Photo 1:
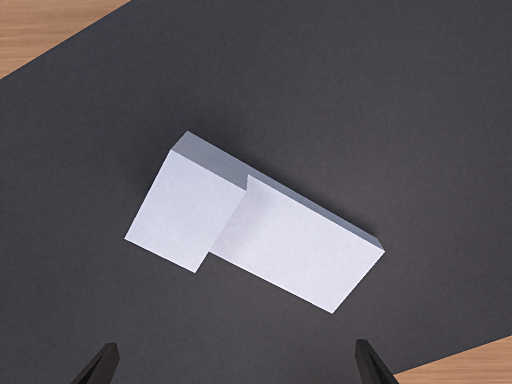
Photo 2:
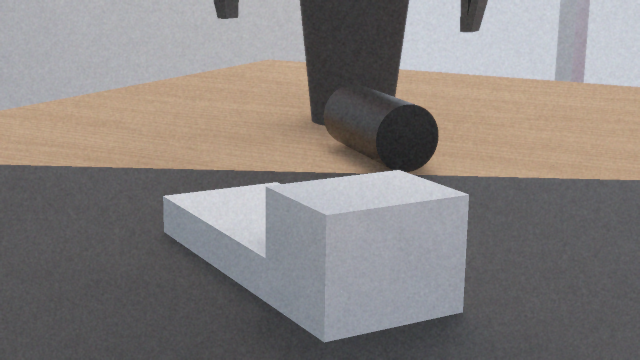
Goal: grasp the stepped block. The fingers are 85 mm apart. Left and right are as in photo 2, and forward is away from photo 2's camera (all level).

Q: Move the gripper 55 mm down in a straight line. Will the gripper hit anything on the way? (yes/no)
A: no
